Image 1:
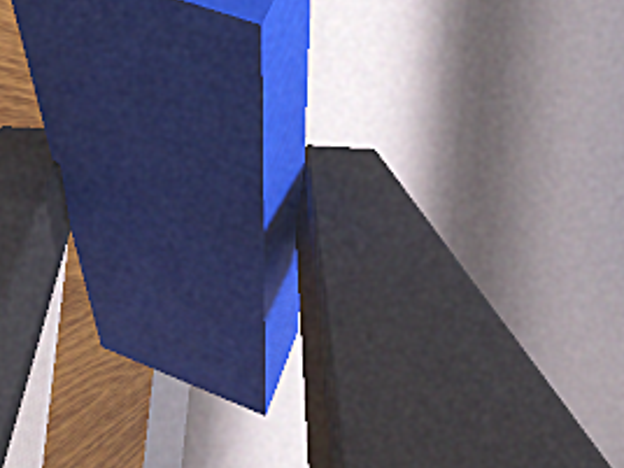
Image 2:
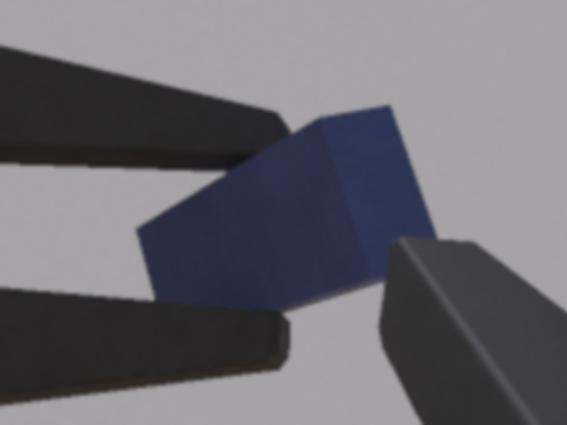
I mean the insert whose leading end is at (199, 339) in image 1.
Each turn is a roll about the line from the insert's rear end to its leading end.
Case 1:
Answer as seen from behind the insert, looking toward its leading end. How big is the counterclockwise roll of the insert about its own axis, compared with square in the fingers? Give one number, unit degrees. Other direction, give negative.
-20
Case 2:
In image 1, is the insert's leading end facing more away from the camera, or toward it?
away
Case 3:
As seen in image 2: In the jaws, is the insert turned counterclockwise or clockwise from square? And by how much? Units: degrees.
counterclockwise, 20°
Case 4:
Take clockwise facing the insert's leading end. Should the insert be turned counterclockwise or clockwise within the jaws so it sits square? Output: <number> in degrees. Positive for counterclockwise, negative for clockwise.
-20
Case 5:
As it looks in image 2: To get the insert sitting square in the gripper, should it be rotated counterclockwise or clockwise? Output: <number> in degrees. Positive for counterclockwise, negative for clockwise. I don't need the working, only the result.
-20
